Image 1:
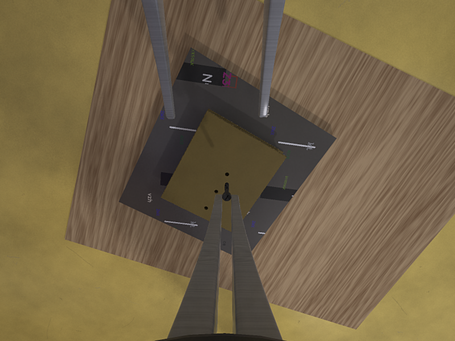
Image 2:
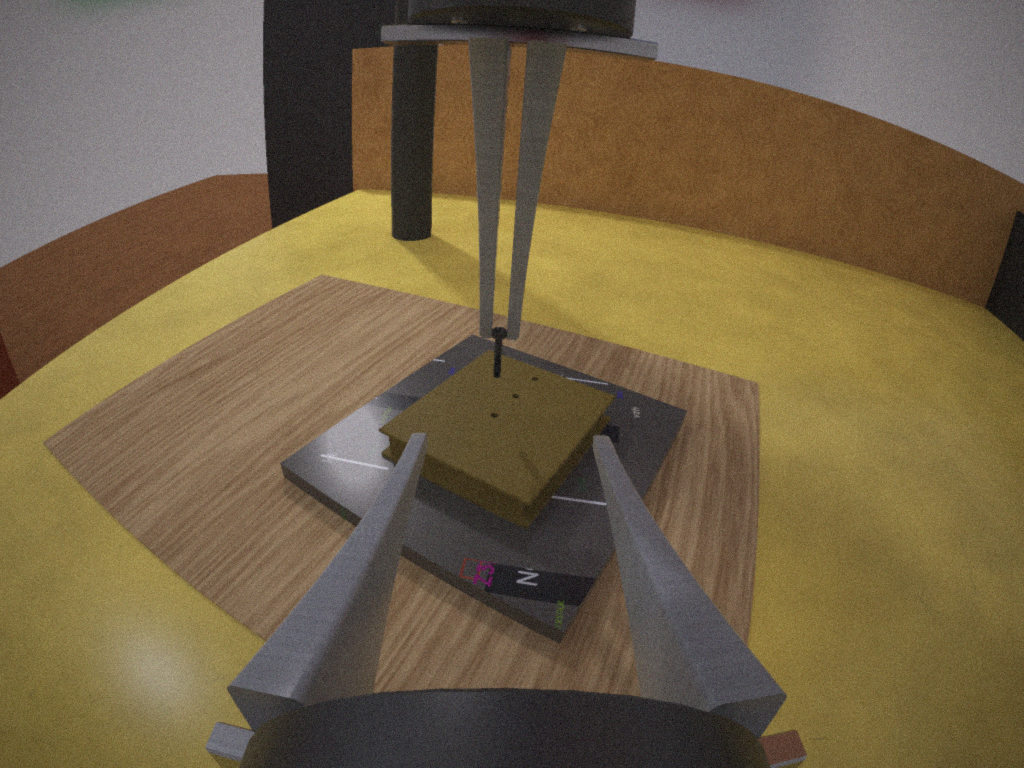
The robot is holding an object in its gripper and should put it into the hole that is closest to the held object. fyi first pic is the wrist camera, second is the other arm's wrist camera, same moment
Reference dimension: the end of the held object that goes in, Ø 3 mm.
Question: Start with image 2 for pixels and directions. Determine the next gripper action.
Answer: It's lined up and straight, so slide it straight in.
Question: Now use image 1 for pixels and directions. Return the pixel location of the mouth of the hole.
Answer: (227, 174)
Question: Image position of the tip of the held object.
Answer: (226, 184)
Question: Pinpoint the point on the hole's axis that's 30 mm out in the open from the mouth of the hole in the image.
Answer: (226, 190)
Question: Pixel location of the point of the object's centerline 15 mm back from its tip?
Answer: (226, 193)
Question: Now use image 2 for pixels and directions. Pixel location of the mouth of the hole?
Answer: (494, 415)
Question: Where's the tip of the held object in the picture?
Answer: (496, 376)
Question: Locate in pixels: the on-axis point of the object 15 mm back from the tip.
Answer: (498, 343)
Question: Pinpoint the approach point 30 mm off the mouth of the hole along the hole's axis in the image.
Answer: (498, 353)
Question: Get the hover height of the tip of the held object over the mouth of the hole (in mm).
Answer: 19
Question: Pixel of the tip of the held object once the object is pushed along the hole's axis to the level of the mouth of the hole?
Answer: (494, 415)
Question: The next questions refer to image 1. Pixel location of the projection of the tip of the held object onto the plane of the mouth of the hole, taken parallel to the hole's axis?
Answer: (227, 174)
